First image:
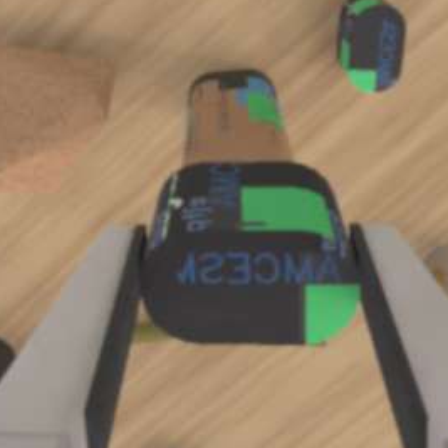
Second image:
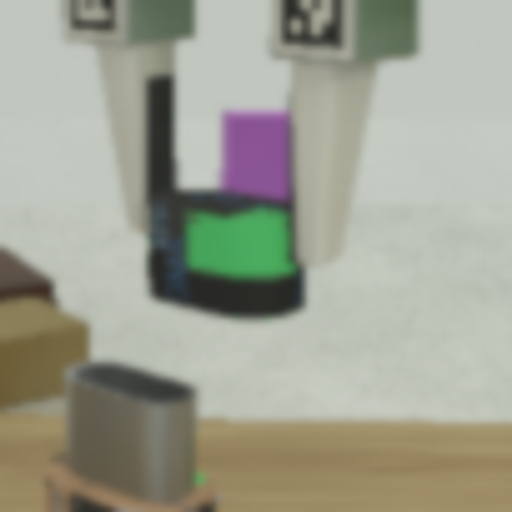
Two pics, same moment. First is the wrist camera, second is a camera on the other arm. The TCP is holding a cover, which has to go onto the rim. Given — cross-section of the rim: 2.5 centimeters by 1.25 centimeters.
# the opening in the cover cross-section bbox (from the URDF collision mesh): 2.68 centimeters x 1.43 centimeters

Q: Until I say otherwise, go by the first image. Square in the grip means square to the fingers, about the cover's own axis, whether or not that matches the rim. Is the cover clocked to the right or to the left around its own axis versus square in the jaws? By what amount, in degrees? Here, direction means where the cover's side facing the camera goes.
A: 0 deg
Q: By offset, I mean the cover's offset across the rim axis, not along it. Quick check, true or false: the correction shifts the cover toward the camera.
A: False
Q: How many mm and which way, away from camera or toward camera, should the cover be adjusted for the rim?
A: 24.6 mm away from the camera.
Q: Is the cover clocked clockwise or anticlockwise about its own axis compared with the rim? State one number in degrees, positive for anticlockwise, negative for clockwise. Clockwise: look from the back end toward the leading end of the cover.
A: -3
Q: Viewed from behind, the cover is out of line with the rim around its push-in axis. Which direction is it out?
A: Clockwise
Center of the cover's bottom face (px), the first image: (246,209)
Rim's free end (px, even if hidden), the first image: (248,293)
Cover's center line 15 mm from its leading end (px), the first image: (248,273)
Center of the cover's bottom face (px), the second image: (225,299)
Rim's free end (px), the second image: (130,381)
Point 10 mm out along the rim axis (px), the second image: (131,326)
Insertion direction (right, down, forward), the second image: [-0.05, 0.97, 0.22]
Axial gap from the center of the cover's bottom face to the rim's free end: 9.4 mm
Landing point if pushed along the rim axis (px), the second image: (223,348)
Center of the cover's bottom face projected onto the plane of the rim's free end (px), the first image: (243,179)
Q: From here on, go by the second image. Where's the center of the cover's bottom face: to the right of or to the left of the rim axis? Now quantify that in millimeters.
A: Right, 16.1 mm
